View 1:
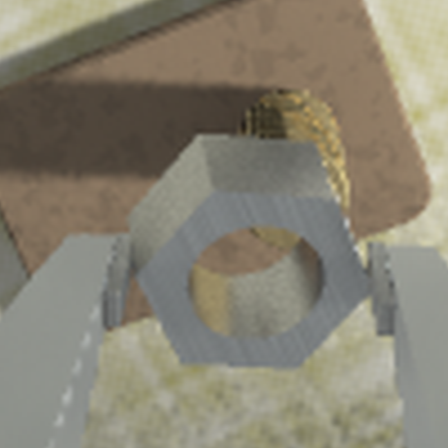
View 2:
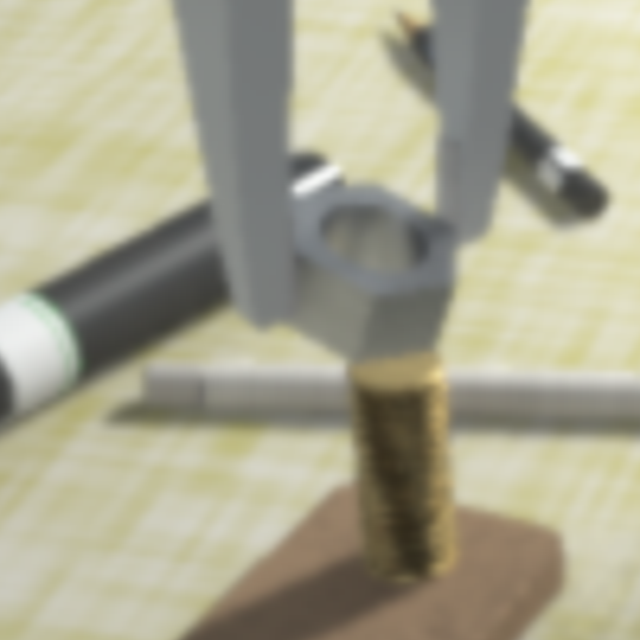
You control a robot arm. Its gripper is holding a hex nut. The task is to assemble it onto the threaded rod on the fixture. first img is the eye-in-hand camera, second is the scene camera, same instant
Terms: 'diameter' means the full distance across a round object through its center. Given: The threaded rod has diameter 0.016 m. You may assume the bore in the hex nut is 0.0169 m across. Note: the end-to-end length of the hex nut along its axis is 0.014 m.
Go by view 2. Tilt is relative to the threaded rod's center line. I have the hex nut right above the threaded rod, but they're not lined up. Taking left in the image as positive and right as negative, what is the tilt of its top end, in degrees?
-17°
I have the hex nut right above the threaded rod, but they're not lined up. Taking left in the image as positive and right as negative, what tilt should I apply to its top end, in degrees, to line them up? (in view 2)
17°
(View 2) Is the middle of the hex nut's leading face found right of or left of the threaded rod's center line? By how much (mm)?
5.7 mm left
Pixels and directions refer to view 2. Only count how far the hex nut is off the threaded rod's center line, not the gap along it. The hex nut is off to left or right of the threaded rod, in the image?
Left
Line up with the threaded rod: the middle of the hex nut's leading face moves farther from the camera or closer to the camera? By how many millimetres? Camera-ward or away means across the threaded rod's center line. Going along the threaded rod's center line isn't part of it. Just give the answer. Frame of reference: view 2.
4.0 mm farther
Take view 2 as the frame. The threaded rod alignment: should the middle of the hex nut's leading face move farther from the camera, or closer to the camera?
farther
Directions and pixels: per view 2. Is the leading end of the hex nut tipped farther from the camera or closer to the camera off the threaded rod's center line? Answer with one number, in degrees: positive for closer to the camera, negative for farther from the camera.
-8
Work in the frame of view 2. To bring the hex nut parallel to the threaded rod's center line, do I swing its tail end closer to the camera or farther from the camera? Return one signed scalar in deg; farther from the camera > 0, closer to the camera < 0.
8
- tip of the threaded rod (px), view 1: [293, 197]
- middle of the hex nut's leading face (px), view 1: [240, 222]
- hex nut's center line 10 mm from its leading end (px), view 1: [251, 266]
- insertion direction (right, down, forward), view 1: [0.06, -0.26, 0.96]
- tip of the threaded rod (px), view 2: [395, 363]
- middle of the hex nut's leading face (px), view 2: [353, 307]
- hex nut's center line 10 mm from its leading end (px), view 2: [369, 255]
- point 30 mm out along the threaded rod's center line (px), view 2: [382, 192]
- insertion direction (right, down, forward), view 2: [0.01, 0.82, 0.57]
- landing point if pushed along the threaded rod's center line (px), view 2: [359, 379]
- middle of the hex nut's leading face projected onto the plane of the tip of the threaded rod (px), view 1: [242, 195]
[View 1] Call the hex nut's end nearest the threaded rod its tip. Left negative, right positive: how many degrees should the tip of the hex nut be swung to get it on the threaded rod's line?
9°
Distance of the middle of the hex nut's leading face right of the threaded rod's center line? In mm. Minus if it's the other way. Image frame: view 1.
-7.0
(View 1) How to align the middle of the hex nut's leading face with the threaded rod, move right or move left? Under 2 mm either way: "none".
right
